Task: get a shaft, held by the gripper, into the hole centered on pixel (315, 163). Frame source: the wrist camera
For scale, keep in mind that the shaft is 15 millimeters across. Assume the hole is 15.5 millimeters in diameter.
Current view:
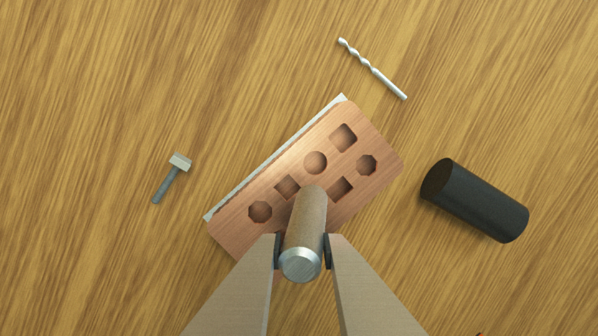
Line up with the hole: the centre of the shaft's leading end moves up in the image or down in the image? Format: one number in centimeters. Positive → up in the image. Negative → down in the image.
1.00

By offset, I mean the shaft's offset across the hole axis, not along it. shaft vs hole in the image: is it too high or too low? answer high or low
low

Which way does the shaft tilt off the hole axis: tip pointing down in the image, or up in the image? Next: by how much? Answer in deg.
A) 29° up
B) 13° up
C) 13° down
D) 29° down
B

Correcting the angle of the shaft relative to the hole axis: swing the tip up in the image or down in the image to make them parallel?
down

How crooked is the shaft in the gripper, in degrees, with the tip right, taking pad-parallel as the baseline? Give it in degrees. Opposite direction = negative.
7

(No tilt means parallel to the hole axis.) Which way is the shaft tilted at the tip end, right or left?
Right
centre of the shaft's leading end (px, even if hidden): x=312, y=196
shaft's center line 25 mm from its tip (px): x=307, y=222
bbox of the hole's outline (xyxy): [303, 150, 327, 175]
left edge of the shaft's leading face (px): x=300, y=196
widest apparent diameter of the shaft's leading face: 23 px
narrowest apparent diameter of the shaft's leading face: 20 px
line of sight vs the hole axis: 11°
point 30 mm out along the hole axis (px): x=323, y=169

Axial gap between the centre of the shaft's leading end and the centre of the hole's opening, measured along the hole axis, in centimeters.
Unclear when looking along the axis: probably 4.90 to 7.30 cm. A side view would help.
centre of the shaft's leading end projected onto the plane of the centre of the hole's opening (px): x=301, y=178
